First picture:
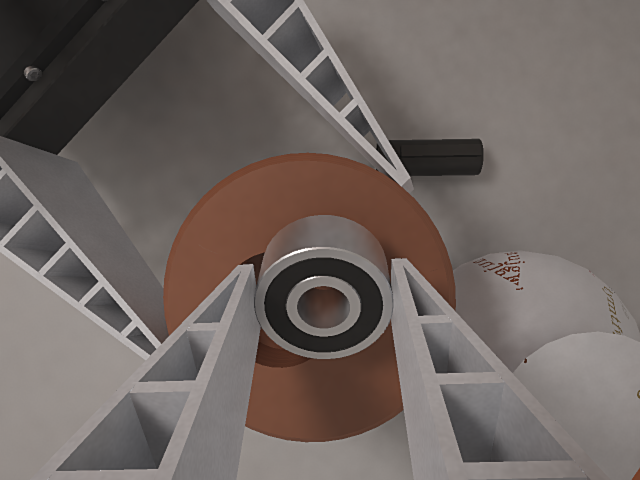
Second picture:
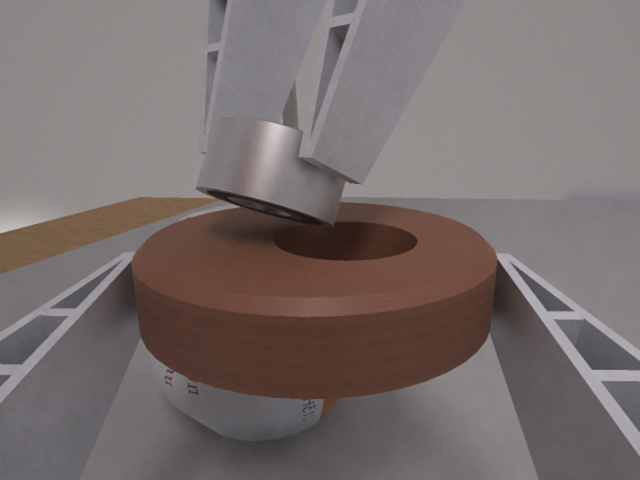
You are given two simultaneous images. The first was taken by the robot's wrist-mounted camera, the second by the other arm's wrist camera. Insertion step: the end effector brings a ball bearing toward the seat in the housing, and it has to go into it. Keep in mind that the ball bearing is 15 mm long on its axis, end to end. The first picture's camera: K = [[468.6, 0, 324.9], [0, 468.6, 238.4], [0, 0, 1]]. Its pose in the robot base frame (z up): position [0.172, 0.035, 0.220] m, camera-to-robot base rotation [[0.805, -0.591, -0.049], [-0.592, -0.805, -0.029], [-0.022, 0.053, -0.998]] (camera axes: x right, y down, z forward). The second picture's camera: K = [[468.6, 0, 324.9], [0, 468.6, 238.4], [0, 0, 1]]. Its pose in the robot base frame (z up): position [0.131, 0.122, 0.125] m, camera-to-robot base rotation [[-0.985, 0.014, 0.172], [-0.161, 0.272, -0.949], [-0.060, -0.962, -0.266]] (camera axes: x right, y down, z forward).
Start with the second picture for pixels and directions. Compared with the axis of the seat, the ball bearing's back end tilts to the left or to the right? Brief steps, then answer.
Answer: Leading end at (265,208)
10 mm back along its center line: (277,164)
If it were straight, that would be at (263,162)
The difference has a component of 12.9 px to the right
At about 4.67 px/mm, that's 12.9 / 4.67 = 2.8 mm
Its back end leans asin(2.8 / 10) = 16° that way, so its leading end points to the left
Answer: Right

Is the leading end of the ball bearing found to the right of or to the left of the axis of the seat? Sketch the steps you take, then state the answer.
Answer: Leading end at (265,208), seat at (345,238)
Gap along the axis ≈ 6.5 mm
Pushed straight in, it lands at (266,237)
Its miss has a component of 78.4 px to the left
Scale that way ≈ 4.55 px/mm
Offset = 78.4 / 4.55 = 17.2 mm
Answer: Left

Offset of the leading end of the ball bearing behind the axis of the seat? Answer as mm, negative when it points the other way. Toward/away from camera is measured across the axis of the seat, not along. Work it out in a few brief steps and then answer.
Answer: The second picture: leading end at (265,208), seat at (345,238)
The first picture: leading end at (324,270), seat at (277,310)
Let g be the gap along the axis, d the offset away from the second picture's camera, and s the offset to the right in the second picture
s ≈ -17.2 mm
In the second picture it looks 6.3 mm out along the axis: 0.96 g + 0.27 d + 0.02 s = 6.3
In the first picture it looks 3.9 mm across the axis (right is positive): 0.99 d - 0.12 s = 3.9
Solving: g = 6.4 mm, d = 1.9 mm
Answer: +1.9

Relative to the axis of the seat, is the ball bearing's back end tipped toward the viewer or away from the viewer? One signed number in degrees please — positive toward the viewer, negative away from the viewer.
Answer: -19
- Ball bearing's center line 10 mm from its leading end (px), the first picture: (323,294)
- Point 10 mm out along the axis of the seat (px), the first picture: (270,320)
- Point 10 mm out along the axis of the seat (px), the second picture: (345,193)
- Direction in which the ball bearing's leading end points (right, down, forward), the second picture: [-0.26, 0.96, -0.06]
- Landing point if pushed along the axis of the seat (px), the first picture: (326,266)

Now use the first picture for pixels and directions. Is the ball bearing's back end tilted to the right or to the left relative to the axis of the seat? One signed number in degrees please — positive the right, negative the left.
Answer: +3

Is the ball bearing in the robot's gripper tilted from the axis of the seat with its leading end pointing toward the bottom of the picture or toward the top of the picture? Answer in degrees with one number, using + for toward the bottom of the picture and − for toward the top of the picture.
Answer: -24

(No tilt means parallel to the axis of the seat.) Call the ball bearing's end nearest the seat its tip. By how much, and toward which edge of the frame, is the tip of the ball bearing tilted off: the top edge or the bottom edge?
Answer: 24° toward the top edge
